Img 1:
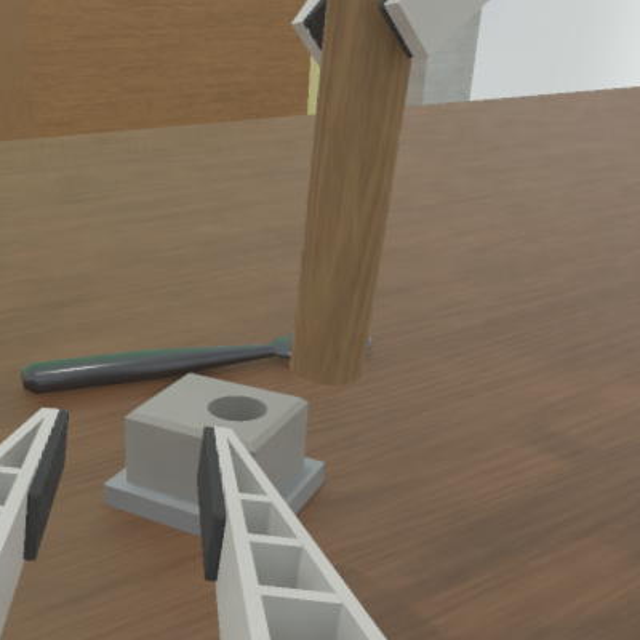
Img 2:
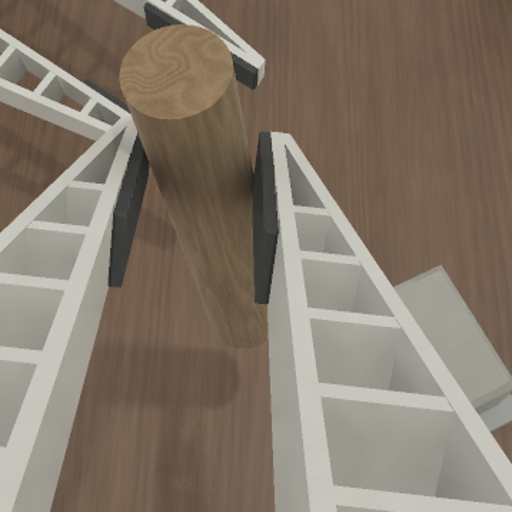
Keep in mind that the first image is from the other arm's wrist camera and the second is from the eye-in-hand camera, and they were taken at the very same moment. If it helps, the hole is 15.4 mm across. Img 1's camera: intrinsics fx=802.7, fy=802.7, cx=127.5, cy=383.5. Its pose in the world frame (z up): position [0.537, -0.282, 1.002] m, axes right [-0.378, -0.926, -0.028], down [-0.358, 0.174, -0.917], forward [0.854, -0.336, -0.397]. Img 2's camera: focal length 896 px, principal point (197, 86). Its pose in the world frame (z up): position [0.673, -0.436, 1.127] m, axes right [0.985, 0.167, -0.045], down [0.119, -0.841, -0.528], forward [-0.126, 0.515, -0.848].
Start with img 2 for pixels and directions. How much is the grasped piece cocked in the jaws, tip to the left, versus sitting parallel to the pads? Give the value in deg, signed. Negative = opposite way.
-11
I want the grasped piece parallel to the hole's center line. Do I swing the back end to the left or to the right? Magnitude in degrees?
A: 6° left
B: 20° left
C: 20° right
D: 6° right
D
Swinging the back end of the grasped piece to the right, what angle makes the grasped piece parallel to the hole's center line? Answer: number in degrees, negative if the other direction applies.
6
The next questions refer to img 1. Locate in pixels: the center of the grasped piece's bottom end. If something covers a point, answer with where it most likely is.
(326, 367)
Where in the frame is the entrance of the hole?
(237, 408)
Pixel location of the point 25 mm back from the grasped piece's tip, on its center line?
(341, 253)
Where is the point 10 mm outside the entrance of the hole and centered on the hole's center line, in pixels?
(238, 372)
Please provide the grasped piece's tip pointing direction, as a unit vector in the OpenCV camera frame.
[0.01, 0.87, 0.49]
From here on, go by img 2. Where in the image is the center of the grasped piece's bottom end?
(244, 313)
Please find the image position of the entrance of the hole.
(394, 366)
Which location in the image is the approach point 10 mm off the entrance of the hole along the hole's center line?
(400, 354)
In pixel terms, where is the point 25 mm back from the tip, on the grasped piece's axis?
(231, 268)
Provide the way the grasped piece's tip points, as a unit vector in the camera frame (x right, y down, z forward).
[0.14, 0.55, 0.82]
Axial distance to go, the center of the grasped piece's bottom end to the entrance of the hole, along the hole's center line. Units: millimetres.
24 mm
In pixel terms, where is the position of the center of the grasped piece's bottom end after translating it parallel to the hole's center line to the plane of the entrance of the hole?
(244, 345)
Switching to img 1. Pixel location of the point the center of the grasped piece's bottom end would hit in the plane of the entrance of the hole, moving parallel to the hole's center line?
(318, 468)
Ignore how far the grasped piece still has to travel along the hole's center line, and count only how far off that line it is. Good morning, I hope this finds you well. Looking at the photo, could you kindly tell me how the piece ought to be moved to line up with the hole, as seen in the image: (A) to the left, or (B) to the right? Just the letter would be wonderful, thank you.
A
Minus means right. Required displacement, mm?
20 mm
